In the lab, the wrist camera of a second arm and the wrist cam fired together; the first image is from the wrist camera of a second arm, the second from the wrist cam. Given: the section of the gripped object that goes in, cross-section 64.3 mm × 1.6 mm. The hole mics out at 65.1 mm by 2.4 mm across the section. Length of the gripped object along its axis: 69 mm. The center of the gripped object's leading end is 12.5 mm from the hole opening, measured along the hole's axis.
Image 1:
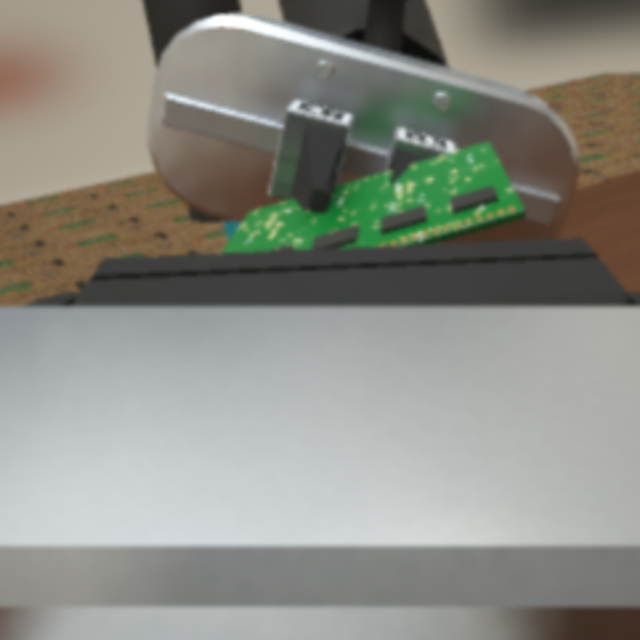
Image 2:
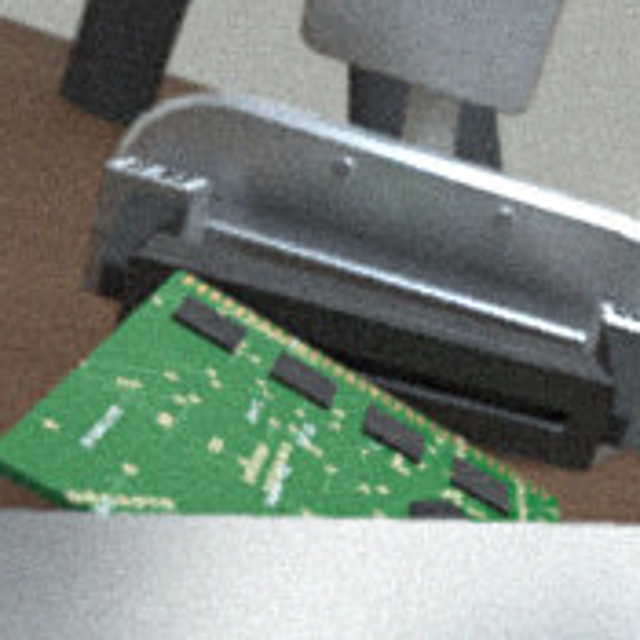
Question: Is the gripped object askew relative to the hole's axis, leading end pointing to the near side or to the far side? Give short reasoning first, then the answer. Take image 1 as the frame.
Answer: Leading end at (351, 263)
50 mm back along its center line: (365, 197)
If it were straight, that would be at (345, 182)
The difference has a component of 15.4 px to the far side
At about 4.12 px/mm, that's 15.4 / 4.12 = 3.7 mm
Its rear end leans asin(3.7 / 50) = 4° that way, so its leading end points to the near side
Answer: near side

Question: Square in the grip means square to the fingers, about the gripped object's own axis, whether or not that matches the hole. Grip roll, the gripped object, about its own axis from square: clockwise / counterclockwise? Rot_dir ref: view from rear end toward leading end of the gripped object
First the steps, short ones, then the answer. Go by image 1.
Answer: Across its leading end, its midline runs from (189, 310) to (519, 215)
Square in the fingers, that would run from (178, 220) to (516, 304)
So it's rolled about 31° clockwise
Answer: clockwise

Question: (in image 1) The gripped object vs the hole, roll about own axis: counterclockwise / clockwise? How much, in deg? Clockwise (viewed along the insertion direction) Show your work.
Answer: Across its leading end, its midline runs from (189, 310) to (519, 215)
Matched to the hole, that would run from (177, 265) to (524, 261)
So it's rolled about 16° clockwise
Answer: 16° clockwise

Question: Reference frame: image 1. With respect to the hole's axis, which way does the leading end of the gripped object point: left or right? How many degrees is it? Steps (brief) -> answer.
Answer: Leading end at (351, 263)
50 mm back along its center line: (365, 197)
If it were straight, that would be at (345, 182)
The difference has a component of 18.9 px right
At about 4.29 px/mm, that's 18.9 / 4.29 = 4.4 mm
Its rear end leans asin(4.4 / 50) = 5° that way, so its leading end points left
Answer: 5° left

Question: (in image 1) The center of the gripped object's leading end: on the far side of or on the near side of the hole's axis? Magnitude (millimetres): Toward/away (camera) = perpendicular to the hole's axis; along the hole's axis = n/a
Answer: 0.0 mm

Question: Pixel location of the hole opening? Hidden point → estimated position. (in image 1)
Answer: (352, 292)

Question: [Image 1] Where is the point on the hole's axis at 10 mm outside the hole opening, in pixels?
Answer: (350, 268)

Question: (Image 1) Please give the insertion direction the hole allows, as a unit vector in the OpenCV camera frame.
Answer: [0.12, 0.42, -0.90]

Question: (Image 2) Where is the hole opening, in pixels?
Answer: (372, 370)

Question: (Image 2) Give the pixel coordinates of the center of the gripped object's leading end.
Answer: (373, 392)

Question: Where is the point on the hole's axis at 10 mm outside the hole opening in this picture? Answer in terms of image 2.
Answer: (374, 387)

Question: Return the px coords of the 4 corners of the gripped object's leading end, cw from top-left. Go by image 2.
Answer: (187, 273), (550, 493), (544, 501), (182, 283)

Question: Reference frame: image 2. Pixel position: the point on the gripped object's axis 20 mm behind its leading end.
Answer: (360, 441)

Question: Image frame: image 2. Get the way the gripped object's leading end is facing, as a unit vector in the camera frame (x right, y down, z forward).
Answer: [0.00, -0.40, 0.91]

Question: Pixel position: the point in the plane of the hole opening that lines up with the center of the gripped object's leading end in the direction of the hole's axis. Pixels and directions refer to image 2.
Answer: (371, 370)

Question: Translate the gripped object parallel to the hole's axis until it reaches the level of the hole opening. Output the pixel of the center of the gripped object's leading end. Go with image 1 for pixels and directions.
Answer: (353, 292)
